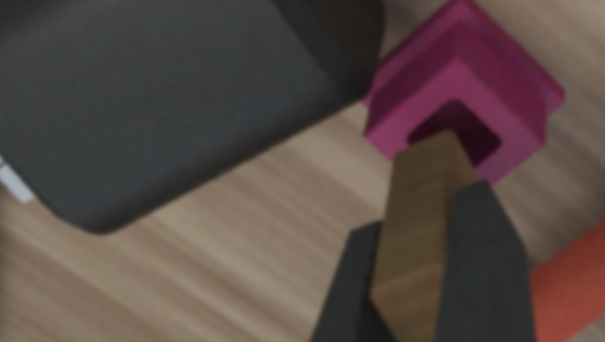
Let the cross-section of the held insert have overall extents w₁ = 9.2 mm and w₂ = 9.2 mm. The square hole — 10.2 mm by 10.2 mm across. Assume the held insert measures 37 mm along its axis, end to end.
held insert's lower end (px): (436, 169)
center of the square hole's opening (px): (454, 141)
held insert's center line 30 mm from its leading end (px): (425, 279)
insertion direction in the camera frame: [0.00, -0.53, 0.85]
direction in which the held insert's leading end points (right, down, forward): [-0.02, -0.46, 0.89]
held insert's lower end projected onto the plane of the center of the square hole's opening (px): (438, 155)

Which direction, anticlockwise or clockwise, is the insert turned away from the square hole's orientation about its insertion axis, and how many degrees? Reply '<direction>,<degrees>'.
clockwise,17

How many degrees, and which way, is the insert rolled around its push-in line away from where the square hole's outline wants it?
17° clockwise.

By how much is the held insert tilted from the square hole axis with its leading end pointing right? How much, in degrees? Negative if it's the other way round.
-1

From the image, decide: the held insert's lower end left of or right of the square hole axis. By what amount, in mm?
left, 1.9 mm

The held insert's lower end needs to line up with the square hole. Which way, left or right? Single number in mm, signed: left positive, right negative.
-1.9

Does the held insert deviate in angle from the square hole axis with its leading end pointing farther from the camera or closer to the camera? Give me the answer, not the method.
farther

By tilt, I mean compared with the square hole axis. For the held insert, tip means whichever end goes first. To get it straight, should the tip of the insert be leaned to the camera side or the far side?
Lean it 5° to the camera side.

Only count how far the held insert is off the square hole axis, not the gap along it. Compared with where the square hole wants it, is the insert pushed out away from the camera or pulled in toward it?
Pushed out
